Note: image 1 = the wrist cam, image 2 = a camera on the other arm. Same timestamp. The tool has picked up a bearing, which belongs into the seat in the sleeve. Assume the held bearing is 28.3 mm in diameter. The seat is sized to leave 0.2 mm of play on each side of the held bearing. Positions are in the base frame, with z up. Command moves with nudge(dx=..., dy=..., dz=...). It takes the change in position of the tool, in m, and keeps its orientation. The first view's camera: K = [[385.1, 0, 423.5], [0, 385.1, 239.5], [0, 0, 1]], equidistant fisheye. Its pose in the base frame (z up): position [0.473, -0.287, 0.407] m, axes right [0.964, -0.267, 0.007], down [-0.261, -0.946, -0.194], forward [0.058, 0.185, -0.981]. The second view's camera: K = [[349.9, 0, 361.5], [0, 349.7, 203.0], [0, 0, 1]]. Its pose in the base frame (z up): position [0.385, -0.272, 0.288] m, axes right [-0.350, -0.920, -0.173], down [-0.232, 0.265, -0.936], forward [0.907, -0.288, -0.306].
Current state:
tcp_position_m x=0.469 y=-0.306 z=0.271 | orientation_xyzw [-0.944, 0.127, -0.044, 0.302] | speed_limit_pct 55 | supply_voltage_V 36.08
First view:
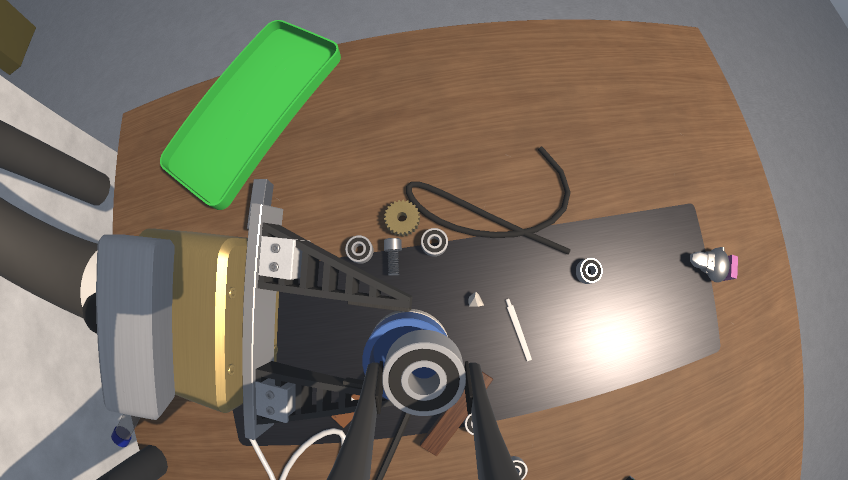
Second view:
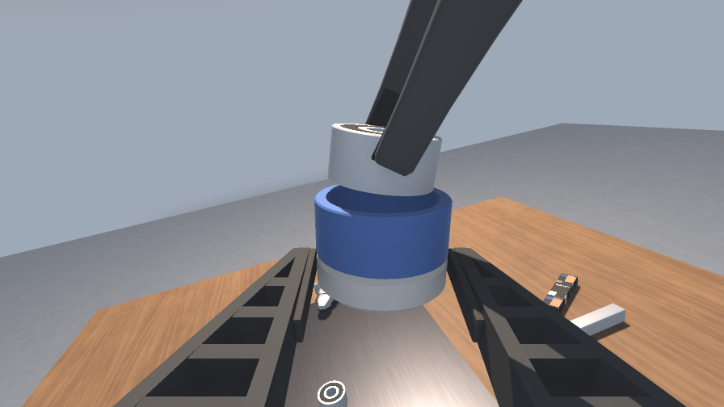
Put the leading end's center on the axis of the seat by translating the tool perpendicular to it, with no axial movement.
nudge(dx=-0.006, dy=0.002, dz=0.000)
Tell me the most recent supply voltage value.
36.08 V
